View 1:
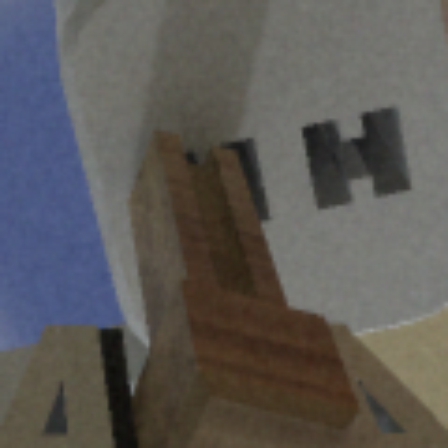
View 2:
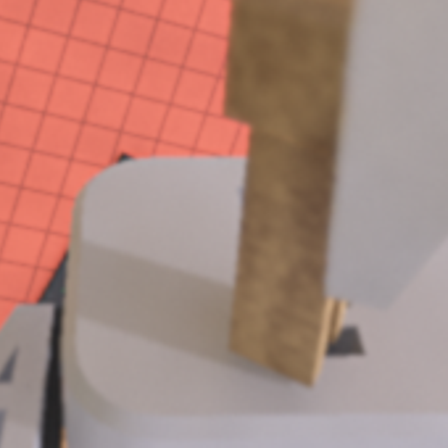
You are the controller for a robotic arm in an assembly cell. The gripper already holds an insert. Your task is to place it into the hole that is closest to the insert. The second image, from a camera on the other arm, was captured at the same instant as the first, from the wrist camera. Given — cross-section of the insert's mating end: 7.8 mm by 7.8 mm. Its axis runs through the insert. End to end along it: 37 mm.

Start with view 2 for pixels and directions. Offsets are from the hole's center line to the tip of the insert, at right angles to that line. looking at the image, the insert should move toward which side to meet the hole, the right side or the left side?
the right side

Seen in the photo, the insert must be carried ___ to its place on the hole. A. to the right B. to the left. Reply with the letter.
A

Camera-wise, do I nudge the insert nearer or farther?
farther

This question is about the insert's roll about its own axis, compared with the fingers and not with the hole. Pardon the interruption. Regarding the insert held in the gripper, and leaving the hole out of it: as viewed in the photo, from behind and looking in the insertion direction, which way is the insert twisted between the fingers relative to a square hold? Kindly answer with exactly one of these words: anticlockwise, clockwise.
clockwise

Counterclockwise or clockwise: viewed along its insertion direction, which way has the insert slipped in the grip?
It has slipped clockwise in the grip.

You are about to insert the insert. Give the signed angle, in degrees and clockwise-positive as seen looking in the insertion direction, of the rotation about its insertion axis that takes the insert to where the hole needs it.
-31°
